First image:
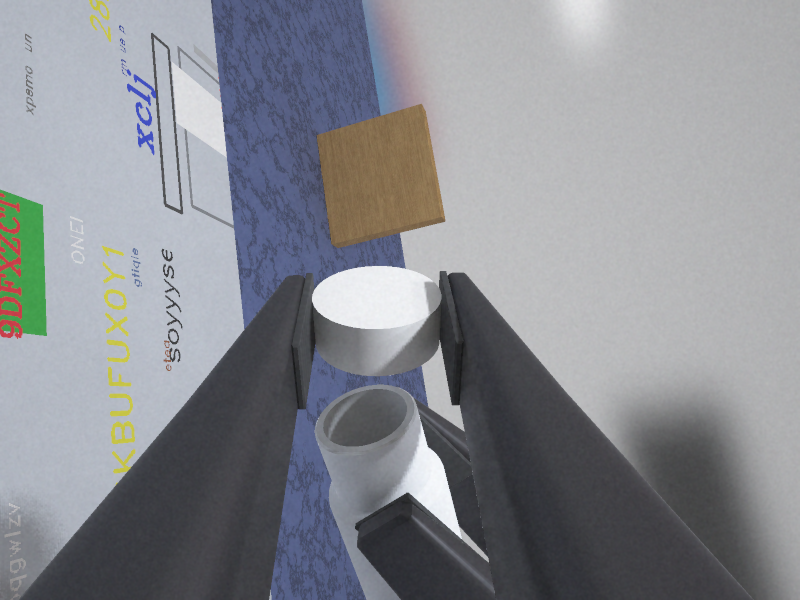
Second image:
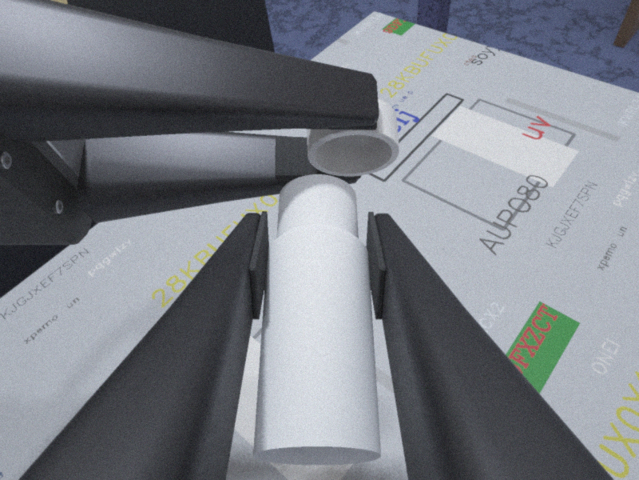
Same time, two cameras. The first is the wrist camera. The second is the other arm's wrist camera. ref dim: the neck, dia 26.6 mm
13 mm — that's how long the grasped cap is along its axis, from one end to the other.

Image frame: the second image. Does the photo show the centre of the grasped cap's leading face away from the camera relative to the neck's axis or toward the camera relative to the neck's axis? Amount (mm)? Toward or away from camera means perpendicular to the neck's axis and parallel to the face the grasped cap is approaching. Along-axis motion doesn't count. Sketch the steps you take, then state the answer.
The second image: leading end at [353, 155], neck at [317, 198]
The first image: leading end at [377, 339], neck at [364, 416]
Let g be the gap along the axis, d the offset away from the second image's camera, and s the offset to the right in the second image
s ≈ 12.6 mm
In the second image it looks 14.9 mm out along the axis: 0.8 g - 0.6 d + 0.03 s = 14.9
In the first image it looks 9.1 mm across the axis (right is positive): -0.95 d + 0.31 s = 9.1
Solving: g = 14.1 mm, d = -5.5 mm
Final answer: Toward, 5.5 mm
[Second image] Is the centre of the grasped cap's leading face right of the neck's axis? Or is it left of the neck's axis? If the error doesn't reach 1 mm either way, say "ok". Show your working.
Leading end at [353, 155], neck at [317, 198]
Gap along the axis ≈ 14.0 mm
Pushed straight on, it lands at [354, 187]
Its miss has a component of 37.3 px right
Scale that way ≈ 2.96 px/mm
Offset = 37.3 / 2.96 = 12.6 mm
Final answer: Right
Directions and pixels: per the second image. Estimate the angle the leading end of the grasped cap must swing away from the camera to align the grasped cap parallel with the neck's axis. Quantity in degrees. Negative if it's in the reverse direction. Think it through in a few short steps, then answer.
Leading end at [353, 155]
10 mm back along its center line: [351, 130]
If it were straight, that would be at [352, 134]
The difference has a component of 4.5 px toward the camera
At about 2.03 px/mm, that's 4.5 / 2.03 = 2.2 mm
Its back end leans asin(2.2 / 10) = 13° that way, so its leading end points away from the camera
Final answer: -13
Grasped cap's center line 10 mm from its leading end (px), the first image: [377, 306]
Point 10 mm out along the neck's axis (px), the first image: [354, 384]
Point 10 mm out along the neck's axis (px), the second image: [317, 175]
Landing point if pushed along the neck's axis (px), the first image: [390, 382]
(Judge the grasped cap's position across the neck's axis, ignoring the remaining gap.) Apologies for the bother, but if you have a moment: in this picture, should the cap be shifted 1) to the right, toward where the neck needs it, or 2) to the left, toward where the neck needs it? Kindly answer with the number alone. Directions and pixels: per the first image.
2
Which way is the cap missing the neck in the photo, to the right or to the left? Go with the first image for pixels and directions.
It's missing it to the right.
